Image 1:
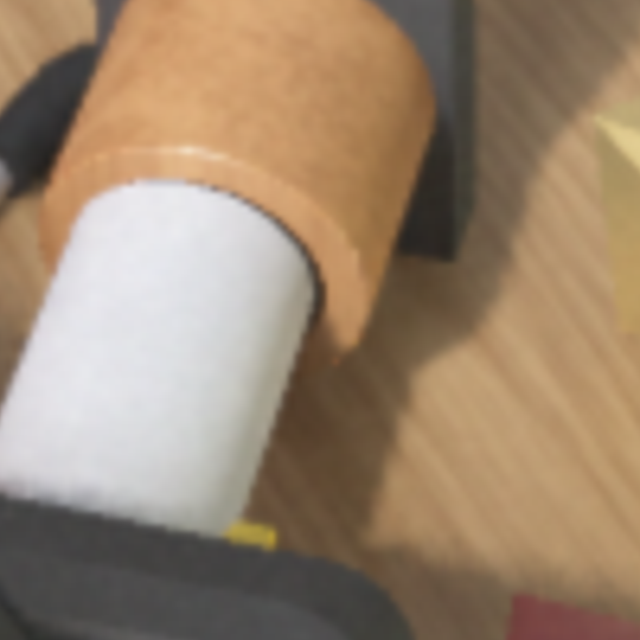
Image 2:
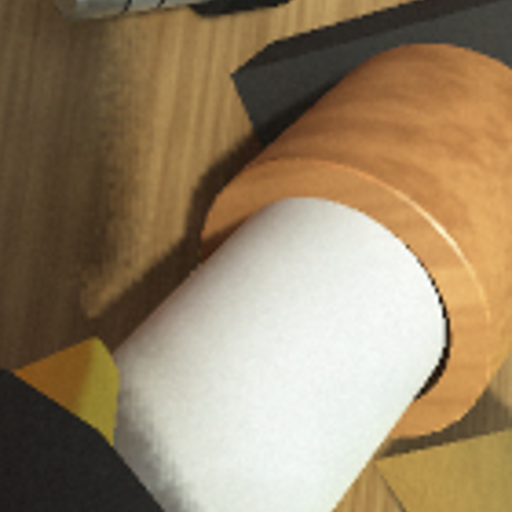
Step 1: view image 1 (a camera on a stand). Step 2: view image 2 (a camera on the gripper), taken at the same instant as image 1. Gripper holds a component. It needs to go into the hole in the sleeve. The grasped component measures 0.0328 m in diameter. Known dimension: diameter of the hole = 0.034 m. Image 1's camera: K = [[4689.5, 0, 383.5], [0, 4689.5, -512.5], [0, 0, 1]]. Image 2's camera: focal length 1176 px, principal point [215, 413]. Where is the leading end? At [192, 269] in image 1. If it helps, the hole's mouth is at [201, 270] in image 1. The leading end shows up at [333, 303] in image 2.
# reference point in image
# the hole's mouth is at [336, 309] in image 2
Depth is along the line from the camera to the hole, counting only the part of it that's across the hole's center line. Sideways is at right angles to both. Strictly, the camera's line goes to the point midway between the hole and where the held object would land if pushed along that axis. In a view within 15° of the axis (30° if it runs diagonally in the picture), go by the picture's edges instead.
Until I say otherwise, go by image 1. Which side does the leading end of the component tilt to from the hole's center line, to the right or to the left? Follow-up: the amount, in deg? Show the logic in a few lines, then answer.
Leading end at [192, 269]
30 mm back along its center line: [128, 445]
If it were straight, that would be at [125, 444]
The difference has a component of 2.2 px to the right
At about 7.9 px/mm, that's 2.2 / 7.9 = 0.3 mm
Its tail end leans asin(0.3 / 30) = 1° that way, so its leading end points to the left
Final answer: Left, 1 deg

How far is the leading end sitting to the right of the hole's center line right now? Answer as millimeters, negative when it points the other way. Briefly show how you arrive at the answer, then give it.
Leading end at [192, 269], hole at [201, 270]
Gap along the axis ≈ 0.3 mm
Pushed straight in, it lands at [192, 267]
Its miss has a component of 9.2 px to the left
Scale that way ≈ 7.61 px/mm
Offset = 9.2 / 7.61 = 1.2 mm
Final answer: -1.2
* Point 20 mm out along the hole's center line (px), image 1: [158, 385]
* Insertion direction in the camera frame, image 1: [0.25, -0.61, 0.75]
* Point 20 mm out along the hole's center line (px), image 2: [261, 395]
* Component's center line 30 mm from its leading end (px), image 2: [216, 439]
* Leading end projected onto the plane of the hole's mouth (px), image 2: [334, 301]
